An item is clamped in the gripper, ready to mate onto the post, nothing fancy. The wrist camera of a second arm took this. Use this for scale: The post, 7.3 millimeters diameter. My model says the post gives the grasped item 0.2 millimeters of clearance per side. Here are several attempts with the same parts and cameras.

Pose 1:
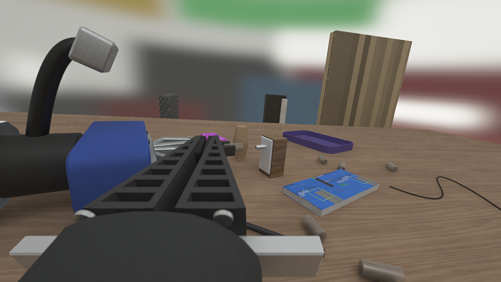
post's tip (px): (255, 147)
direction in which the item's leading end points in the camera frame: [0.87, -0.06, 0.49]
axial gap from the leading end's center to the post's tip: 23 mm

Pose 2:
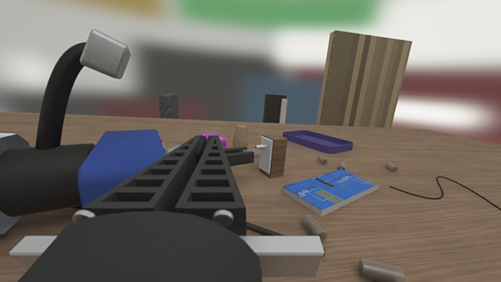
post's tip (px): (255, 147)
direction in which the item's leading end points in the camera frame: [0.79, -0.04, 0.62]
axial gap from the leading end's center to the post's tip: 12 mm

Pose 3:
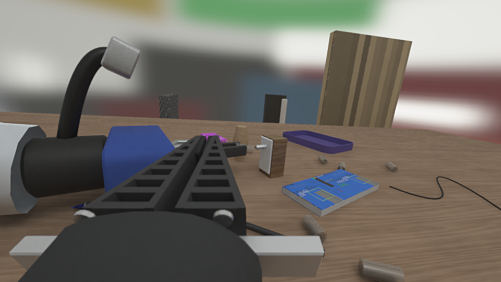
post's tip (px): (255, 147)
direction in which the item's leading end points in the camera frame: [0.93, 0.20, 0.32]
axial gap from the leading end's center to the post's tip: 5 mm

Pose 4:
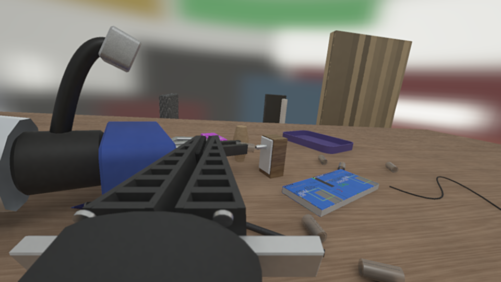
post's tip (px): (255, 147)
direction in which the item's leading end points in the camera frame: [0.96, 0.14, 0.25]
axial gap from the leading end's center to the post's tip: 7 mm

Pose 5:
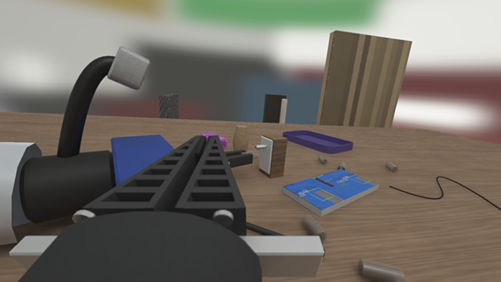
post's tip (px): (255, 147)
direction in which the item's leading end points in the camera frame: [0.82, -0.09, 0.57]
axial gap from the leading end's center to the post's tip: 1 mm

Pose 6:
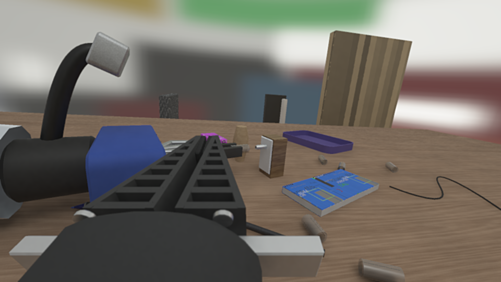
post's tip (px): (255, 147)
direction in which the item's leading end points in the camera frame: [0.86, -0.07, 0.51]
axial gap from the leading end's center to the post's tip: 13 mm

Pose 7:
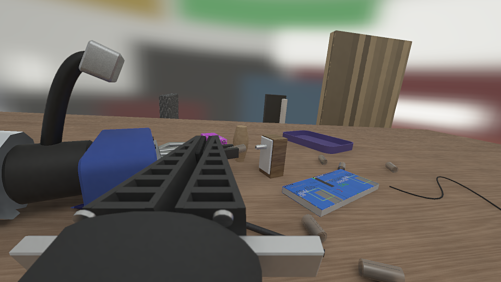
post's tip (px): (255, 147)
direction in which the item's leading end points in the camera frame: [0.86, -0.21, 0.46]
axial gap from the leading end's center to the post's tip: 17 mm
